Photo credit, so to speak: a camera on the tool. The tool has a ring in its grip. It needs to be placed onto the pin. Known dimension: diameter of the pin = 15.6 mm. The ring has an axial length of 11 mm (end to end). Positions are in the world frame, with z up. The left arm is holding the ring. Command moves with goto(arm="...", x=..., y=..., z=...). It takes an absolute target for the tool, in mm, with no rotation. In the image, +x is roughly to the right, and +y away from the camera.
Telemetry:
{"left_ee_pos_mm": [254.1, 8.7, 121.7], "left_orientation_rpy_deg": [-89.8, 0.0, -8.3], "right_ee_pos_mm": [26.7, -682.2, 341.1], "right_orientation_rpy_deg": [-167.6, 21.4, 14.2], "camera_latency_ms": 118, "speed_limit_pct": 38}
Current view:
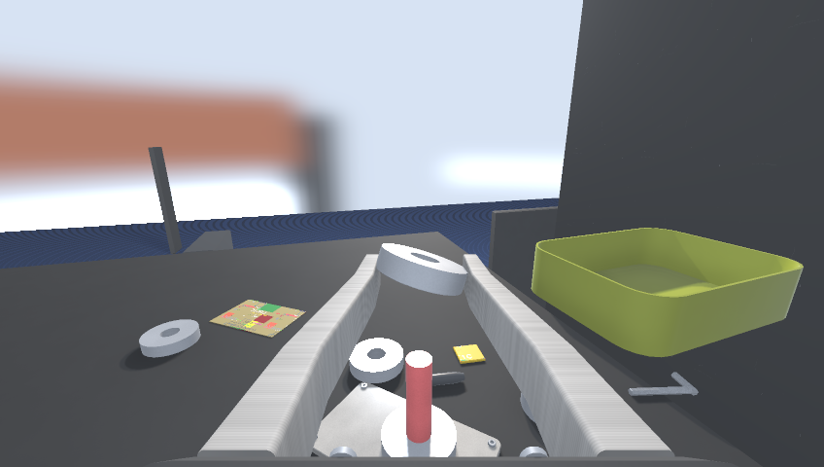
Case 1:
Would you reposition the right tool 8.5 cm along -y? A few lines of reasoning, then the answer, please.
Now at [26.7, -682.2, 341.1]
Move by [0.0, -85.0, 0.0]
x: 26.7 + 0.0 = 26.7
y: -682.2 - 85.0 = -767.2
z: 341.1 + 0.0 = 341.1
=> goto(arm="right", x=26.7, y=-767.2, z=341.1)
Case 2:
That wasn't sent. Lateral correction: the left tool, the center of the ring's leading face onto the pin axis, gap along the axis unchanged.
goto(arm="left", x=255.2, y=12.4, z=121.7)
